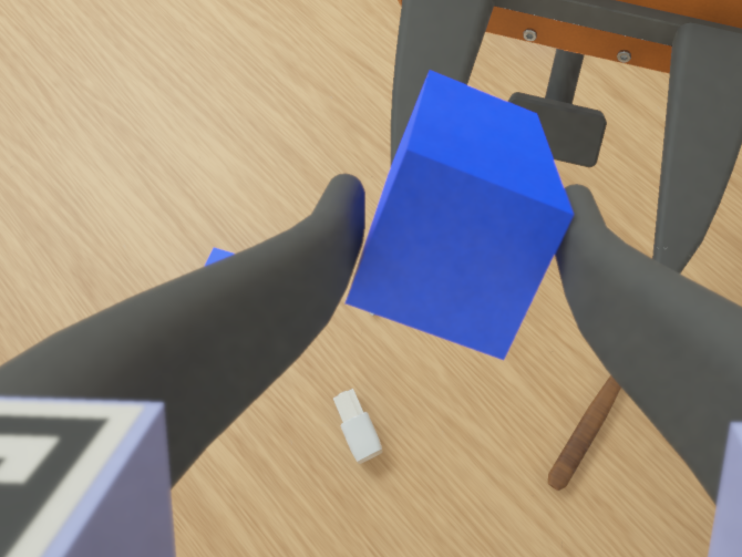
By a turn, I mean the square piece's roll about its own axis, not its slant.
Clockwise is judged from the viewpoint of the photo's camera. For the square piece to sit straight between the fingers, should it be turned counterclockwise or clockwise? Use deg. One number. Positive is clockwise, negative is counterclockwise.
-20
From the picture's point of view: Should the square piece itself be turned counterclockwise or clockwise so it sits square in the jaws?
counterclockwise
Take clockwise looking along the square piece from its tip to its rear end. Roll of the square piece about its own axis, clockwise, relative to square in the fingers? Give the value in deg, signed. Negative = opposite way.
-20
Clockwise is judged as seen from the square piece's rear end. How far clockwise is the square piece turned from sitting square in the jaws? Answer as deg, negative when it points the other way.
20
